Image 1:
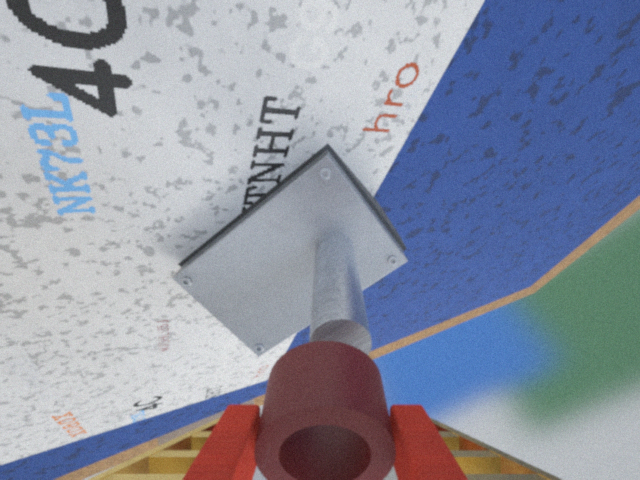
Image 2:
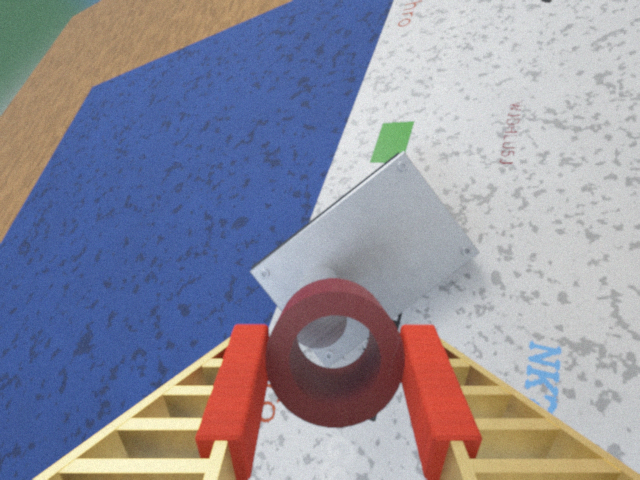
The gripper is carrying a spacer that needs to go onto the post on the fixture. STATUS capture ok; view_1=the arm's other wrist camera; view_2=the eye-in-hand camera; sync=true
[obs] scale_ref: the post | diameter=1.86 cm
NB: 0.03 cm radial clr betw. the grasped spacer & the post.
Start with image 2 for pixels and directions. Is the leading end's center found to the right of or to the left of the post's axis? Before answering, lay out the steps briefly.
Leading end at (333, 332), post at (317, 319)
Gap along the axis ≈ 14.9 mm
Pushed straight on, it lands at (331, 317)
Its miss has a component of 14.7 px to the right
Scale that way ≈ 3.24 px/mm
Offset = 14.7 / 3.24 = 4.5 mm
Final answer: Right
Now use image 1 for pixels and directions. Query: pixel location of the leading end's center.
(325, 385)
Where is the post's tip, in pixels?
(340, 344)
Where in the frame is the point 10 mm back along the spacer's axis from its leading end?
(325, 418)
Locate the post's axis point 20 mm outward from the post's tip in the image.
(343, 400)
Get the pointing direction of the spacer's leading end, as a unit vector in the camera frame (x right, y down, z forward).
[0.00, -0.41, 0.91]
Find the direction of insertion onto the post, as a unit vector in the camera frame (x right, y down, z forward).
[0.00, -0.41, 0.91]
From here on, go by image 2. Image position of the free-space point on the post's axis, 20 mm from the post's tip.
(315, 340)
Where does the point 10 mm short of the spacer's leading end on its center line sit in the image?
(334, 345)
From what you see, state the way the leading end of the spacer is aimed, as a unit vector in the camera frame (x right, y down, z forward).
[0.00, -0.06, 1.00]
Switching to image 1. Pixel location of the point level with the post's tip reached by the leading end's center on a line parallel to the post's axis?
(325, 346)
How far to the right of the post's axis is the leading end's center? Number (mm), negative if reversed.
-4.6
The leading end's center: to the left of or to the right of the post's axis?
Left
